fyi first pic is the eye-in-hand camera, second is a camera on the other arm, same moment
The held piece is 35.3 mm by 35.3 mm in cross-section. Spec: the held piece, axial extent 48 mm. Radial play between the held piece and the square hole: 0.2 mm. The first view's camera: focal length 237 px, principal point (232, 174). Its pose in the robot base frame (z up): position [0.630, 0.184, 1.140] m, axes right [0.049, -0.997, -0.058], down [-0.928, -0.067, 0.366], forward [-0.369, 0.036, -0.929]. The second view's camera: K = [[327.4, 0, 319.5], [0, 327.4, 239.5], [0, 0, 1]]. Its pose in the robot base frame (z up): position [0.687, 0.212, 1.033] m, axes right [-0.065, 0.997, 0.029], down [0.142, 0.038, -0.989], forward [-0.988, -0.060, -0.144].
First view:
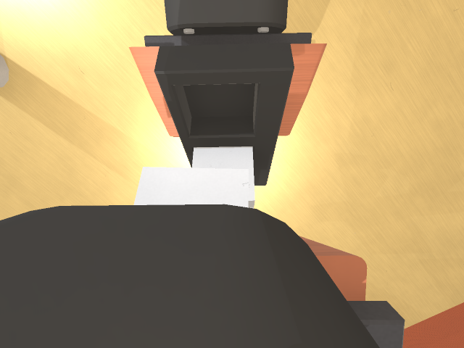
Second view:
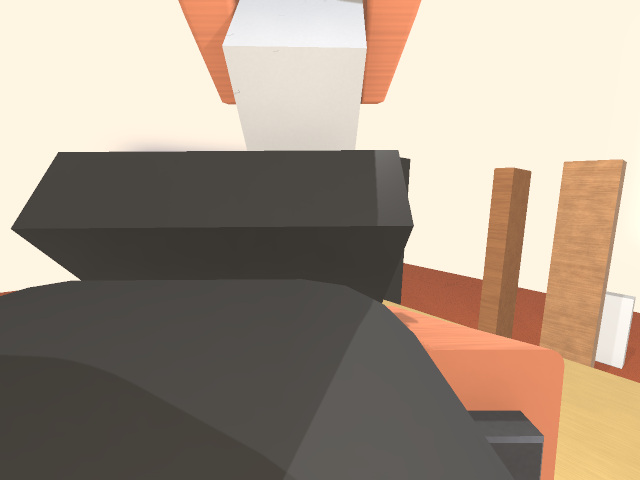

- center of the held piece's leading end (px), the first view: (202, 189)
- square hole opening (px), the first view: (219, 114)
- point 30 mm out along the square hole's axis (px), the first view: (217, 169)
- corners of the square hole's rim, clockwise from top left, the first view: (173, 87), (258, 85), (253, 135), (189, 137)
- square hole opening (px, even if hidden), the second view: (271, 234)
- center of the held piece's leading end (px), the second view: (298, 110)
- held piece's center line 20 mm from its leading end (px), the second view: (302, 72)
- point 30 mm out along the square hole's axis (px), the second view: (279, 145)
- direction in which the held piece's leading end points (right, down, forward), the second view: [-0.03, 0.84, -0.55]
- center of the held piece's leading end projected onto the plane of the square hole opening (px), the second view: (293, 225)
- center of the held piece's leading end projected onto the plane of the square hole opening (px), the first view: (207, 110)
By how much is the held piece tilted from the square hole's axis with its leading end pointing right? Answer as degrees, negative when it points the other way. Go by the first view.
2
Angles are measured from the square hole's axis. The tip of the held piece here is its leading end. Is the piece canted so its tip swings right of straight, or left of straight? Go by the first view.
Right
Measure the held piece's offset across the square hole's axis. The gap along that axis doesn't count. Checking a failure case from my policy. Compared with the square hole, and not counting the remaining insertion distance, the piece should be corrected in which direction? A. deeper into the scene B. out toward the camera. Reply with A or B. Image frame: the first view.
A
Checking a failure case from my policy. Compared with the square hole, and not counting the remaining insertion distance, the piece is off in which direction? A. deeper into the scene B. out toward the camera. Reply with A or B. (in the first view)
B
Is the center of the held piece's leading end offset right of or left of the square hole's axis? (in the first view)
left
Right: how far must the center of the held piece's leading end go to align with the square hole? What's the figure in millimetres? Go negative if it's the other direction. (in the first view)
6
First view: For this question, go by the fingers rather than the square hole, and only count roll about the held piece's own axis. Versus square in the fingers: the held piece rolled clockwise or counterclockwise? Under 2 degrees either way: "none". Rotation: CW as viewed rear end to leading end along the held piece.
none
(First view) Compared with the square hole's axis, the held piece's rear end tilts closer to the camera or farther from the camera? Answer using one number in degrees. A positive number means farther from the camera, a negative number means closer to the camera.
0
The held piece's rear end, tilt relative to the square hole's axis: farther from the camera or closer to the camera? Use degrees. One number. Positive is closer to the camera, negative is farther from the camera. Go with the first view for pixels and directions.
0
